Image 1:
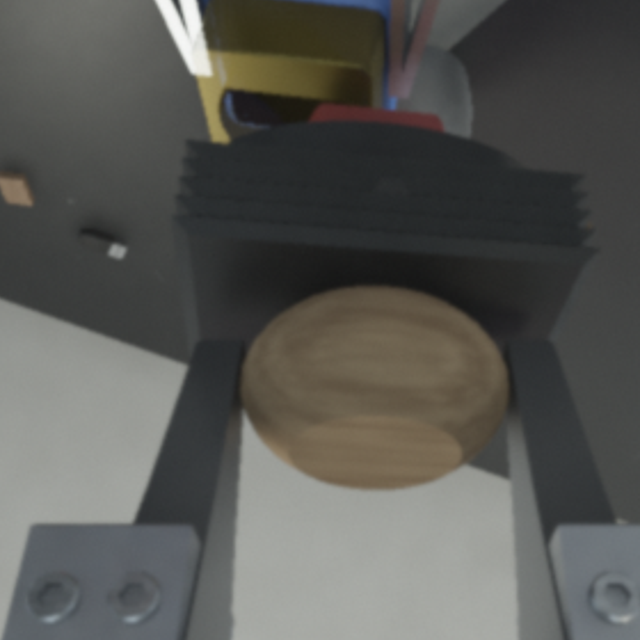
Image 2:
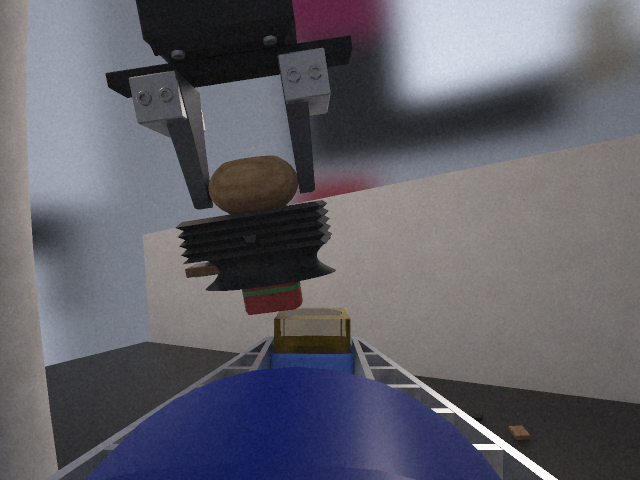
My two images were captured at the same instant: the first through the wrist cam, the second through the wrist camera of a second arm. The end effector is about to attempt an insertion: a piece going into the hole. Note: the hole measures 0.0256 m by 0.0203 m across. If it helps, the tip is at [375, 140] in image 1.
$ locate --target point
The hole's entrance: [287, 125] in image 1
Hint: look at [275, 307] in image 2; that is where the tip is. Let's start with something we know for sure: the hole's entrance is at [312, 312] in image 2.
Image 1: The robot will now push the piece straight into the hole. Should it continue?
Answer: Not yet. Swing the piece's tail end 7° to the left and 9° away from the viewer, pivoting on its tip. Turn it 6° anticlockwise, as seen from its tail end. Shift the piece 15.8 mm to the left and 5.0 mm away from the viewer. Then guide it straight in.
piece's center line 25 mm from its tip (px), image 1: [375, 243]
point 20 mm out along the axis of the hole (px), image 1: [264, 212]
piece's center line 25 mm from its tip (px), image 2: [265, 251]
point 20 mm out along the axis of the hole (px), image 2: [312, 267]
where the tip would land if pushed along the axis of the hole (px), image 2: [274, 313]
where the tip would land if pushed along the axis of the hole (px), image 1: [377, 130]
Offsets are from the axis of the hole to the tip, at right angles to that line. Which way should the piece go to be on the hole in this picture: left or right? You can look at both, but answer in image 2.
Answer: right
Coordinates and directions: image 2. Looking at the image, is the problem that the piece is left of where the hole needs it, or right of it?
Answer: It's left of it.
